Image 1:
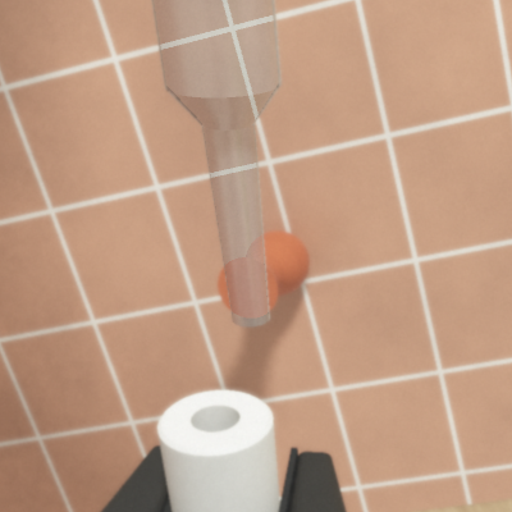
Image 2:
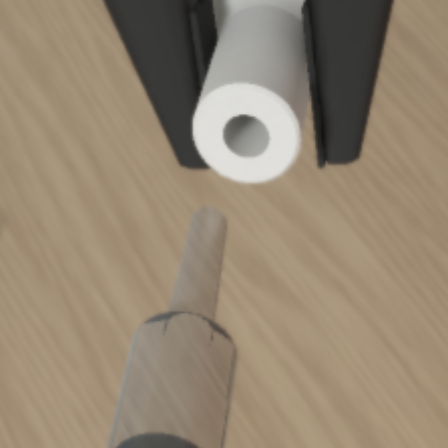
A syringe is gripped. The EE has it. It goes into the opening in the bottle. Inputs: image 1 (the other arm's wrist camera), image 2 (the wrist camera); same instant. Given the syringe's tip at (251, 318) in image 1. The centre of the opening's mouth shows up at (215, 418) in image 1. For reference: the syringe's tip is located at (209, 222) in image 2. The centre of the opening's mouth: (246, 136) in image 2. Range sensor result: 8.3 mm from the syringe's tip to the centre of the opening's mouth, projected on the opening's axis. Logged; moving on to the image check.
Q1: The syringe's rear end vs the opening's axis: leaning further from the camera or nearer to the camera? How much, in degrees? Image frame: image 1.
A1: Further, 2°

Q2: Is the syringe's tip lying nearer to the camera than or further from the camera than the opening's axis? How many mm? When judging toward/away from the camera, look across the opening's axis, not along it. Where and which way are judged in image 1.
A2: Further, 3.6 mm

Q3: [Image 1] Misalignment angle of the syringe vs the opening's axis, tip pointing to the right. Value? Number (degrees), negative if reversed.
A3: 1
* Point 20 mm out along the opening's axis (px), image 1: (189, 215)
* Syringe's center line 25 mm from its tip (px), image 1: (216, 25)
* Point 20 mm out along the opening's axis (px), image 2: (218, 244)
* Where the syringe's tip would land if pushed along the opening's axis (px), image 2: (221, 179)
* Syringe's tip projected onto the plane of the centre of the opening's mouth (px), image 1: (258, 393)
